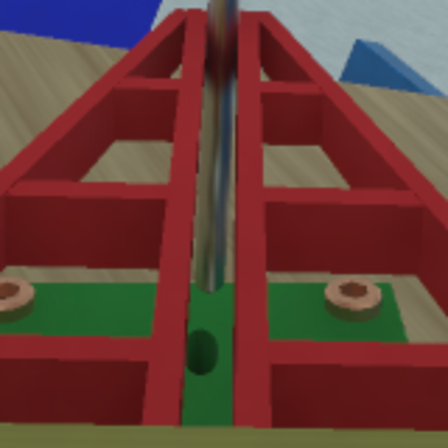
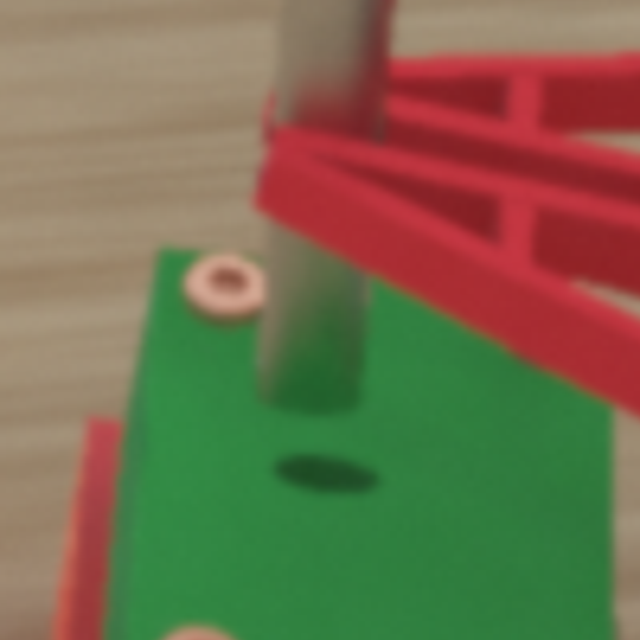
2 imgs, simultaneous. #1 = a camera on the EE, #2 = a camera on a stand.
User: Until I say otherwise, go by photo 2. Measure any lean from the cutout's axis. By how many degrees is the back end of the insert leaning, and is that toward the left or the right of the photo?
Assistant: 6.7°, toward the left.
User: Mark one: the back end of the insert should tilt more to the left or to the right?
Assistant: right
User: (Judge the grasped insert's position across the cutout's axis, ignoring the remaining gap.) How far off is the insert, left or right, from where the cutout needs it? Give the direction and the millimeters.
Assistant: 3 mm left
